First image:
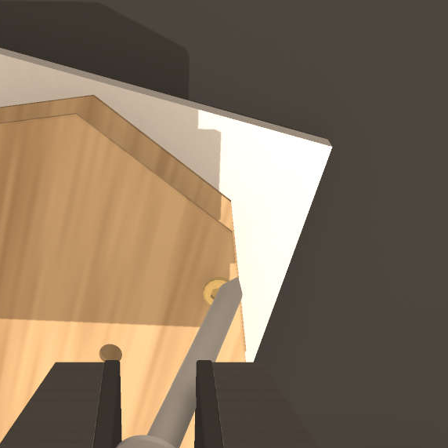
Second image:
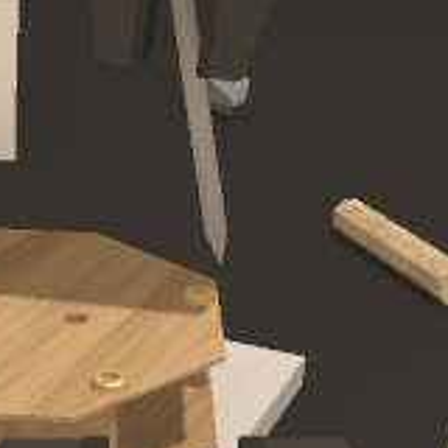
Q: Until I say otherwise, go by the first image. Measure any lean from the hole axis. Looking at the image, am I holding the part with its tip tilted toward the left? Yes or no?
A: No

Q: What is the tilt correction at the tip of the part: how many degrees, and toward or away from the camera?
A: 2° away from the camera

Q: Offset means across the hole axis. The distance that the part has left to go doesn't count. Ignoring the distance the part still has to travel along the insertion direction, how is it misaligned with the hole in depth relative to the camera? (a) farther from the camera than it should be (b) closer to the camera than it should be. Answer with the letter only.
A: b

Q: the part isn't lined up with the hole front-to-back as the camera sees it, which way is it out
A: forward, toward the camera

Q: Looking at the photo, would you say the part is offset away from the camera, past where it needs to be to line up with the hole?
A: No

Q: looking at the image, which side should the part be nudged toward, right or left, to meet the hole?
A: left

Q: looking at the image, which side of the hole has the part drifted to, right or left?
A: right

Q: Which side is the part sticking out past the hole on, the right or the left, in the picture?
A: right
